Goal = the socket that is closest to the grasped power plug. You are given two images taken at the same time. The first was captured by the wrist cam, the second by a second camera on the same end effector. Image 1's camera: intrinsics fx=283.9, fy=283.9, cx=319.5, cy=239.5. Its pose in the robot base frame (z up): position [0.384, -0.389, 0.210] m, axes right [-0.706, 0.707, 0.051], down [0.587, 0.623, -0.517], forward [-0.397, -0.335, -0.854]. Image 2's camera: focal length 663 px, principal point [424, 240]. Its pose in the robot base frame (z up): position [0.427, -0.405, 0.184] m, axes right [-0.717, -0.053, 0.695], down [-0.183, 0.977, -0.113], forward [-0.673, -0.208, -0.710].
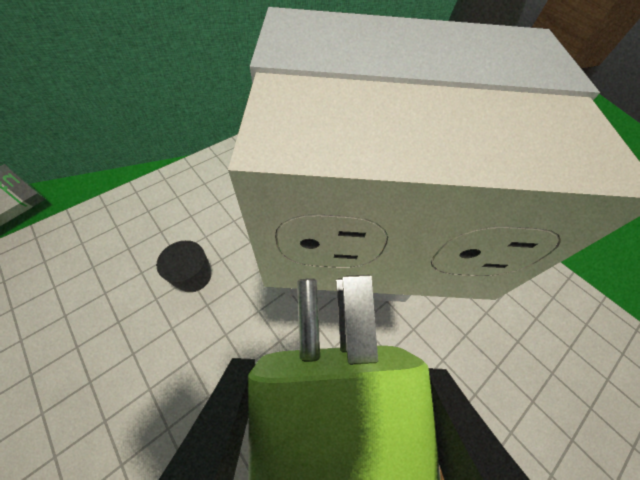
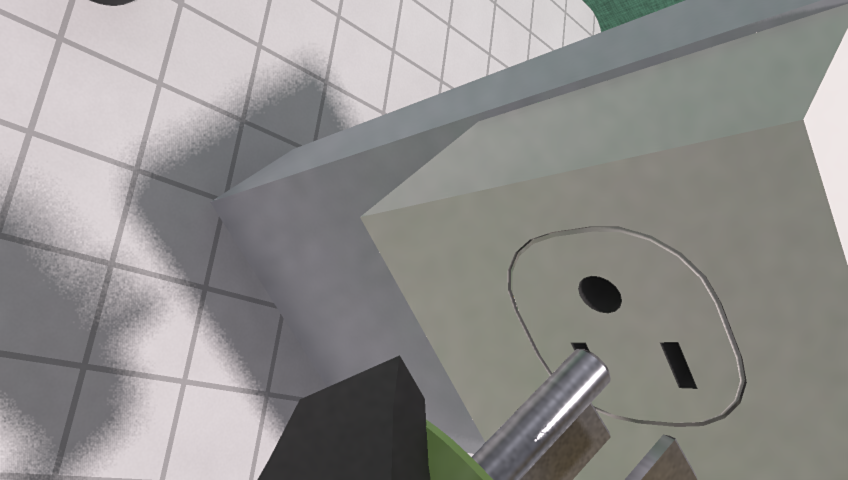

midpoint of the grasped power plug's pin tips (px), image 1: [331, 277]
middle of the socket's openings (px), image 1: [330, 245]
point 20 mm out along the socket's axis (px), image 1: [328, 315]
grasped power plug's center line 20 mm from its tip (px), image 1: [335, 365]
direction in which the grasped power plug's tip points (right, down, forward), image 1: [-0.05, -0.98, 0.18]
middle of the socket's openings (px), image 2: [616, 332]
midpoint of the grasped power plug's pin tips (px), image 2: [617, 401]
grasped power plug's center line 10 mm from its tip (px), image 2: [557, 468]
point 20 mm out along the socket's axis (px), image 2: [546, 447]
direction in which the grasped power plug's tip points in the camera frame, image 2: [0.72, -0.62, 0.31]
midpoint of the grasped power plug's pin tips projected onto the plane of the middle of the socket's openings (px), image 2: [656, 331]
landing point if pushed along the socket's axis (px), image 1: [332, 235]

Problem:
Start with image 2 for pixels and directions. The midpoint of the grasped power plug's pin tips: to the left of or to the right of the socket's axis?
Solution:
right

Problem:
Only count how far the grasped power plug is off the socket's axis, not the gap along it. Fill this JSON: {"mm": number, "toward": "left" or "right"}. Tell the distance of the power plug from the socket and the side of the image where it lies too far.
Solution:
{"mm": 4.0, "toward": "right"}

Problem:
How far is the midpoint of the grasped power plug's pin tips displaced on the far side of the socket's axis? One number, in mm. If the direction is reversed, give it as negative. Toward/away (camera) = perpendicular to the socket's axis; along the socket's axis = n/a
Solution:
-3.6

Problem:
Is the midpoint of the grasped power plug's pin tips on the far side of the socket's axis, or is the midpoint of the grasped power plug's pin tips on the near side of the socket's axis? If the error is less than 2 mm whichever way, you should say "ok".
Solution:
near side

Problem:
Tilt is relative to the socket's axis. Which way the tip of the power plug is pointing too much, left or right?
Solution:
It points too much to the right.

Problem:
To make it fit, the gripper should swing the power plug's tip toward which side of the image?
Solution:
Left

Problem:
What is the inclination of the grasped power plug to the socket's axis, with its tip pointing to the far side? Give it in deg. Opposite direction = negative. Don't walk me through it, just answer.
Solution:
-18

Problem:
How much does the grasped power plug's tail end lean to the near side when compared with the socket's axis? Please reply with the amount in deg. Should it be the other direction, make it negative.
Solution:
-18

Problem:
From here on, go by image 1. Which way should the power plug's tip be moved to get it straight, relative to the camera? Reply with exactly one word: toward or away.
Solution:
away

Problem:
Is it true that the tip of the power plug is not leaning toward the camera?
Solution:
No
